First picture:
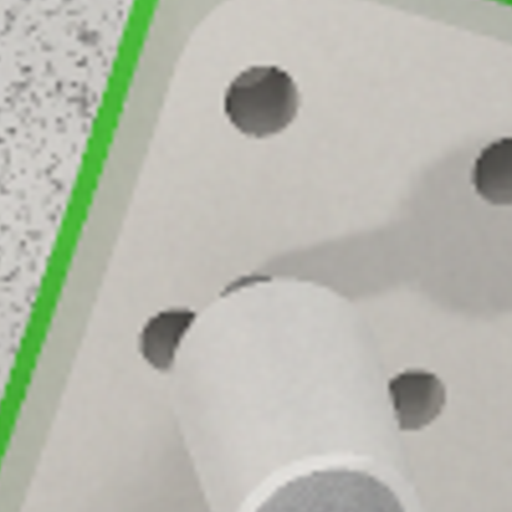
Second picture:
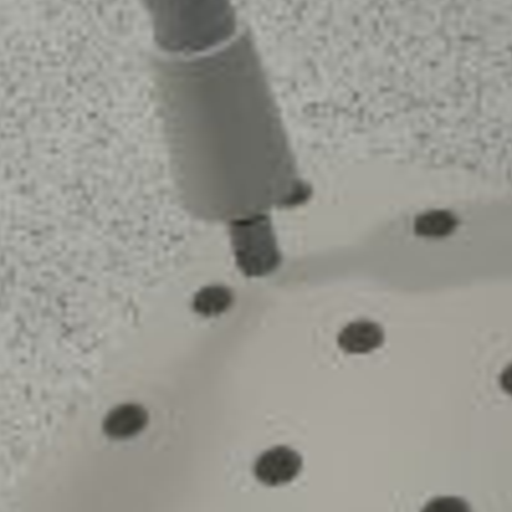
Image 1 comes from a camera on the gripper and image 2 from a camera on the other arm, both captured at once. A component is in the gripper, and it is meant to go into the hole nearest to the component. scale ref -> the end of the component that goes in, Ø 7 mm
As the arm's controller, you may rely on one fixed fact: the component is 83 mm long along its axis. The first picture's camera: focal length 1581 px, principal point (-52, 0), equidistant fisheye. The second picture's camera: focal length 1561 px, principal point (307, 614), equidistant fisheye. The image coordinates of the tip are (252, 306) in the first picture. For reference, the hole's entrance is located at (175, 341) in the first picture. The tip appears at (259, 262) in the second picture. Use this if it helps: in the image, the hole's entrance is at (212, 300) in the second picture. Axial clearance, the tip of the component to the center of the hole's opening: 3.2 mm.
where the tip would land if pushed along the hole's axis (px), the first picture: (248, 293)
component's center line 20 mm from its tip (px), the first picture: (281, 395)
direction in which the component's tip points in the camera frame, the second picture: [0.18, 0.58, 0.79]
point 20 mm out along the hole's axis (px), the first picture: (193, 438)
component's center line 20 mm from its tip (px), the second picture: (232, 164)

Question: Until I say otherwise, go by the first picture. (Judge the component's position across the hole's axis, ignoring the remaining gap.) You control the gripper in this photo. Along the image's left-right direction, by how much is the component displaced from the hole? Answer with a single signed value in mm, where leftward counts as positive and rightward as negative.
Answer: -8.4 mm

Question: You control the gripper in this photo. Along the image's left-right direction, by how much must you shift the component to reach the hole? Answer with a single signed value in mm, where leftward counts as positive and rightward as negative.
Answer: +8.4 mm

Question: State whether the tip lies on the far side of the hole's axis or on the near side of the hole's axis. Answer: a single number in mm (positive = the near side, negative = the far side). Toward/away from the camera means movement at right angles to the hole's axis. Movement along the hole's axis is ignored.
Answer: +3.3

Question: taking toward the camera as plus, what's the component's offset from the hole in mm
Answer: +3.3 mm
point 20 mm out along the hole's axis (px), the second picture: (182, 206)
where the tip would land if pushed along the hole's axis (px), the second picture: (263, 276)

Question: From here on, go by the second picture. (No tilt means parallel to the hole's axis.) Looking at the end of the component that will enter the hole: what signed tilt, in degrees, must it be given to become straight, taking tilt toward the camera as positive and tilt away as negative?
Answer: -2°
